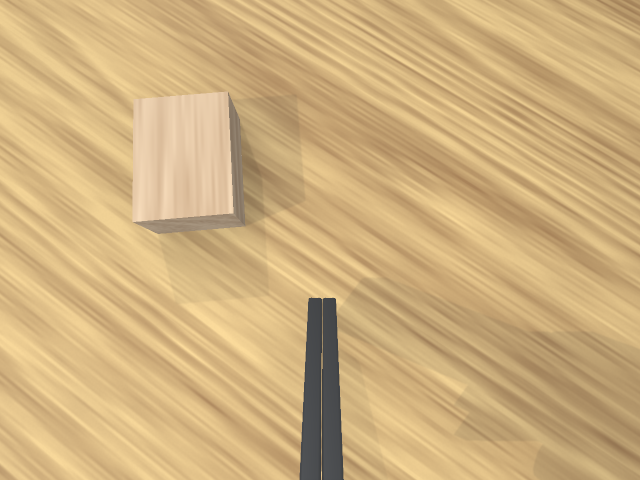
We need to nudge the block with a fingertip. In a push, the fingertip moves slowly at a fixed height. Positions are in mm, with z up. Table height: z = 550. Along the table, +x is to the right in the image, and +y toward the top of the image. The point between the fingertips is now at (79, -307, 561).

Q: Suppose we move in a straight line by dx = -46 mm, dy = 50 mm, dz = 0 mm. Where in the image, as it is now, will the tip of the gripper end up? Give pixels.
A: (209, 188)

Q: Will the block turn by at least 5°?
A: No

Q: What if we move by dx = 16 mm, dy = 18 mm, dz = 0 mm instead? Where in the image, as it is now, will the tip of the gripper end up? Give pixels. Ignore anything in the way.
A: (363, 268)

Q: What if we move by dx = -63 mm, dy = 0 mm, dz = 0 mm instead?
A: (156, 314)
